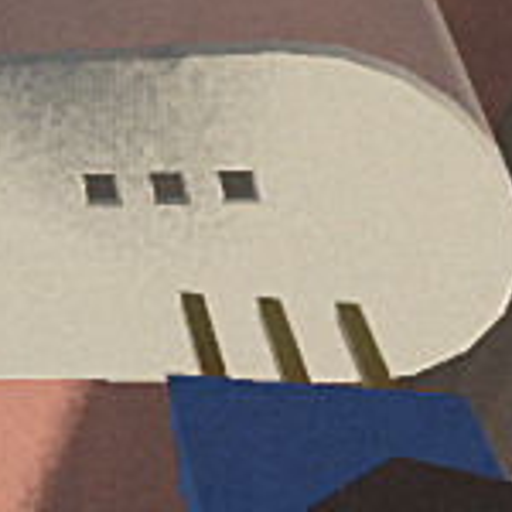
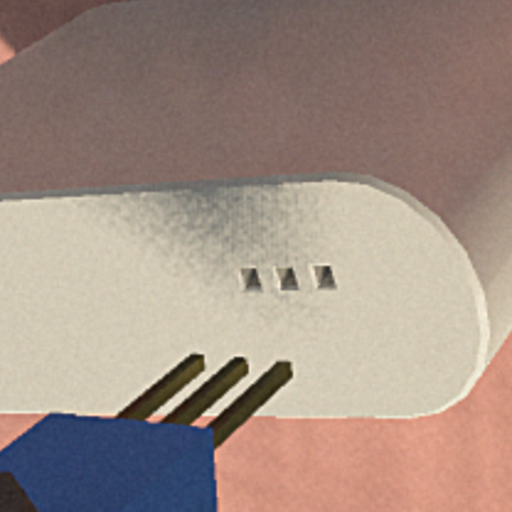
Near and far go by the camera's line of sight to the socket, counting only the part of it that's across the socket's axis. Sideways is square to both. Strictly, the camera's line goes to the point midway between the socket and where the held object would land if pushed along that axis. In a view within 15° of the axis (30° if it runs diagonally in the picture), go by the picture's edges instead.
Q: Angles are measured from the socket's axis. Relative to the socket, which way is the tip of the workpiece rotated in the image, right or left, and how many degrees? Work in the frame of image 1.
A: Left, 4 degrees
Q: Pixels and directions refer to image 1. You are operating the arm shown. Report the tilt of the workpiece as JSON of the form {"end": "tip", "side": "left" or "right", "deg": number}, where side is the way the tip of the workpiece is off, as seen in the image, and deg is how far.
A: {"end": "tip", "side": "left", "deg": 4}
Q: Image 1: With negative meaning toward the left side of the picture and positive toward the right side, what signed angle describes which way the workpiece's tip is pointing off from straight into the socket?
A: -4°
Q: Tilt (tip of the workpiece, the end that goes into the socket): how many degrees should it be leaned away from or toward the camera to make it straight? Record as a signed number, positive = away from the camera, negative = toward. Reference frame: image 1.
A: -9°
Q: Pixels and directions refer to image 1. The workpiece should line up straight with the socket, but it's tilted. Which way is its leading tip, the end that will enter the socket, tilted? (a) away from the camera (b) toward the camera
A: a
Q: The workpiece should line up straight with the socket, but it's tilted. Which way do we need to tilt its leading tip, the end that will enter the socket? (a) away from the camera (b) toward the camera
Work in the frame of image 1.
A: b
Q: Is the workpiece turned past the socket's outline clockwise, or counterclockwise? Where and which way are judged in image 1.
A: clockwise
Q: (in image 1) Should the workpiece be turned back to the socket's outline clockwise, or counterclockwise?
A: counterclockwise
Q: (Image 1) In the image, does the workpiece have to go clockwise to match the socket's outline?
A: No.
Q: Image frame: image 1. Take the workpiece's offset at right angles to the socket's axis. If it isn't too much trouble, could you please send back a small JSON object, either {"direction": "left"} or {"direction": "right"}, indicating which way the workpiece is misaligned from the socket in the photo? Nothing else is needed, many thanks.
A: {"direction": "right"}
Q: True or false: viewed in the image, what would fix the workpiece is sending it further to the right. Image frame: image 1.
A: False
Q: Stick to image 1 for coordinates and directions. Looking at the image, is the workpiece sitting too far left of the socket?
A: No
